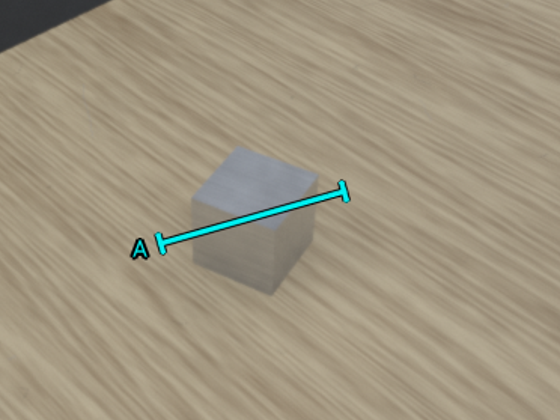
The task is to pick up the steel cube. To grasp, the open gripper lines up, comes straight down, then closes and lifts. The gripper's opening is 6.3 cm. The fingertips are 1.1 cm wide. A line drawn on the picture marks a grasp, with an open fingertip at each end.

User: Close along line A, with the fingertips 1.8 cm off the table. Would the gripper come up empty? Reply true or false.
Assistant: false
